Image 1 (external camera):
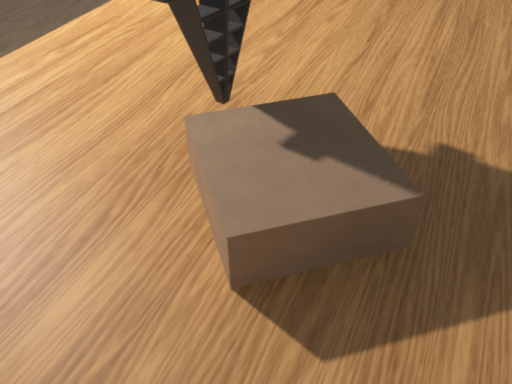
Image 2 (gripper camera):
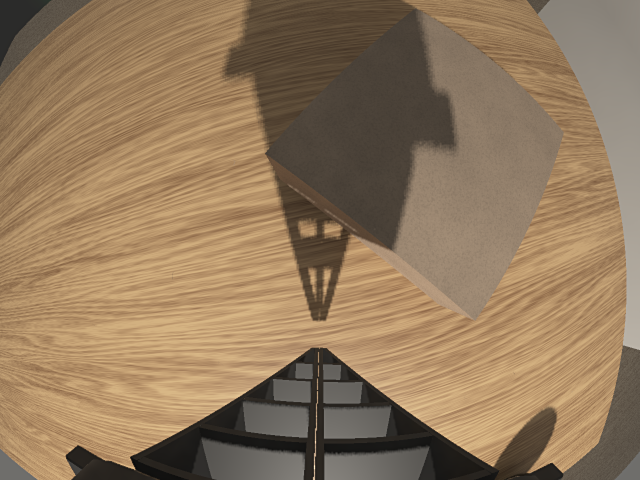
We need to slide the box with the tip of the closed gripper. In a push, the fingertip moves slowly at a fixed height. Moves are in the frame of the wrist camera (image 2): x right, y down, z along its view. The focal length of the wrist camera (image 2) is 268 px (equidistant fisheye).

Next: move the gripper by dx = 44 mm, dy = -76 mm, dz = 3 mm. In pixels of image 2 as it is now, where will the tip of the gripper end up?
[406, 205]

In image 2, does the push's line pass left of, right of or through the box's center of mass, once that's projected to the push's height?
Through it

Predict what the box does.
It slides along with almost no turn.

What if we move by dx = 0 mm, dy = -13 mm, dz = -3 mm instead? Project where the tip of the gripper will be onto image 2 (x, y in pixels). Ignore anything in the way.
[318, 333]

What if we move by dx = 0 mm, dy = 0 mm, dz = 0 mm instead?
[318, 355]

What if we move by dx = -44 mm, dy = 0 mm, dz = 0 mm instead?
[235, 352]

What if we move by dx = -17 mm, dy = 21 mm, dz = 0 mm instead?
[287, 388]

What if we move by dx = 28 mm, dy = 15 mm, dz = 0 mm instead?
[371, 377]
